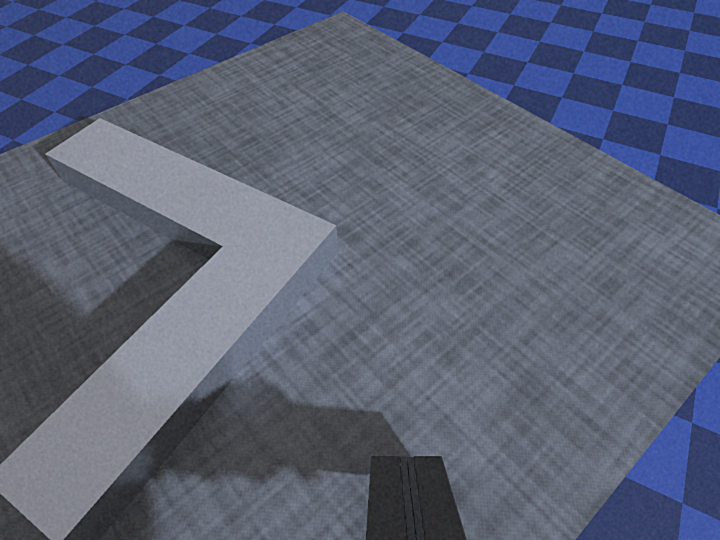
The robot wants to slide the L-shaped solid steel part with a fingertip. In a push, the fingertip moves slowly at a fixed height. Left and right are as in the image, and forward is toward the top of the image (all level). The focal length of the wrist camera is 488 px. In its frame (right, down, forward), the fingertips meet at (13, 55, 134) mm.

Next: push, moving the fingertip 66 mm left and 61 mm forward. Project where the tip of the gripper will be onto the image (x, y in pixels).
(210, 291)

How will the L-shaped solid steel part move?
It slides along with almost no turn.
